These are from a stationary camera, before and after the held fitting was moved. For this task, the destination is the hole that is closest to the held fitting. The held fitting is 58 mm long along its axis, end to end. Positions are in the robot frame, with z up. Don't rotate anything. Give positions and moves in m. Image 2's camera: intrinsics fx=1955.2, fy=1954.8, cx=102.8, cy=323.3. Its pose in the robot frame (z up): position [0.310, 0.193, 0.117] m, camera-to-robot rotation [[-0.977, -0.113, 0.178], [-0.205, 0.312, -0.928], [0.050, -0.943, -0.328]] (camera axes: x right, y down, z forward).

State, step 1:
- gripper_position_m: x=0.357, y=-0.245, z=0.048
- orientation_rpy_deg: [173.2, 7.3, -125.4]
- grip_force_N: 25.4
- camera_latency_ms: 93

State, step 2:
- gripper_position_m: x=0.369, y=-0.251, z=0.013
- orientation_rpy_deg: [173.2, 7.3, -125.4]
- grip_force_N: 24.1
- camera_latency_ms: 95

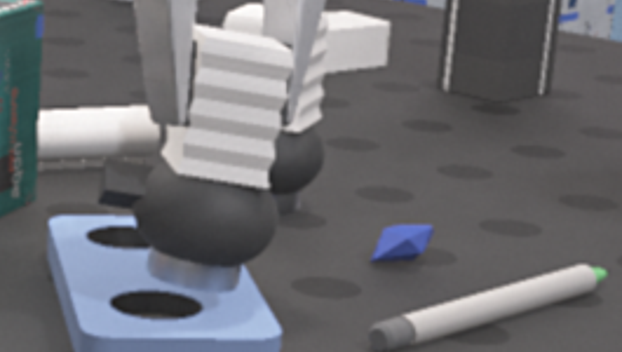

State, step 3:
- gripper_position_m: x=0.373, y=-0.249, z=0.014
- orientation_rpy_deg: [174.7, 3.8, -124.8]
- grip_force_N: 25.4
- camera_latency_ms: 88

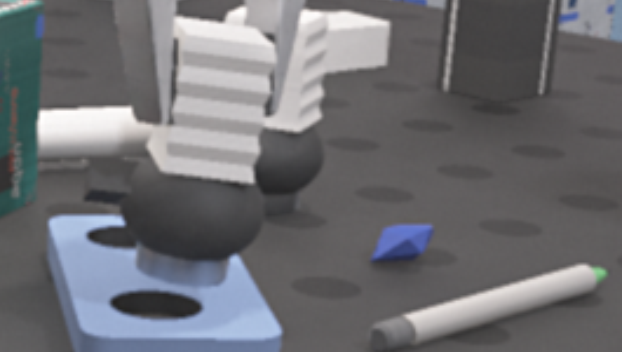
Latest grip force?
25.4 N
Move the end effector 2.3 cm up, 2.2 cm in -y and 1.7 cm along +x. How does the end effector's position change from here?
x=0.017, y=-0.022, z=0.023
